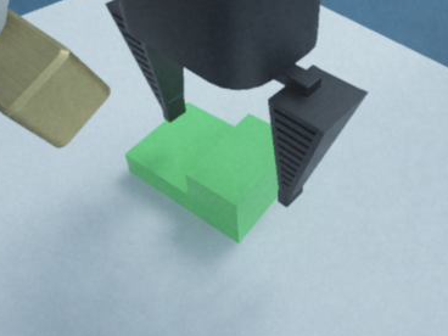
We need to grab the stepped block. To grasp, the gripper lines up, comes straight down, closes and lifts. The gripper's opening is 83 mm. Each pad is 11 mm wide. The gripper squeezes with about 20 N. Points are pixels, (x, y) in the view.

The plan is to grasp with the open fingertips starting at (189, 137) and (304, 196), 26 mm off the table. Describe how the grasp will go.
It's held firmly, and lifts cleanly.
